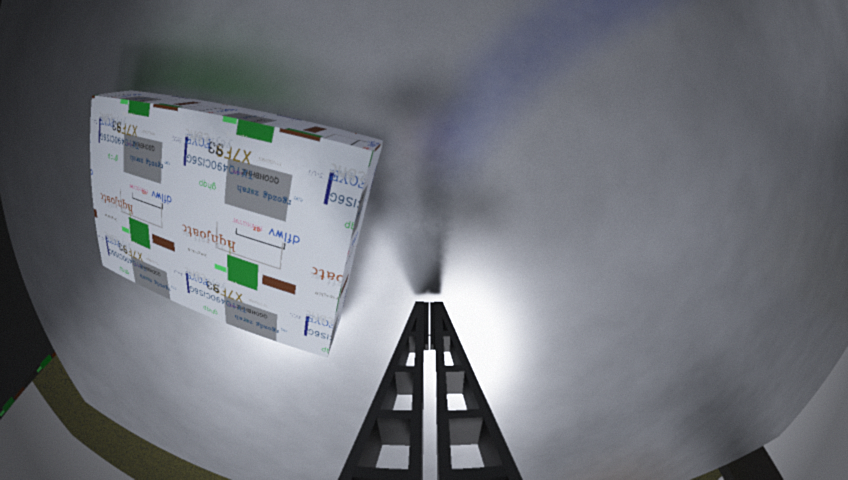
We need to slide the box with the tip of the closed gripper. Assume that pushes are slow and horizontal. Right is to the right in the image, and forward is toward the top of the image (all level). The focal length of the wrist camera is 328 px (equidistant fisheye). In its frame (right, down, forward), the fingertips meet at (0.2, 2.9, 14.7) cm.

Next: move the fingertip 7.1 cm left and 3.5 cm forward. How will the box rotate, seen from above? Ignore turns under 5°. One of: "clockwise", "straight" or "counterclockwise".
straight

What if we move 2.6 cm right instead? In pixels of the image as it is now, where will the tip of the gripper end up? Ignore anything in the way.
(485, 304)
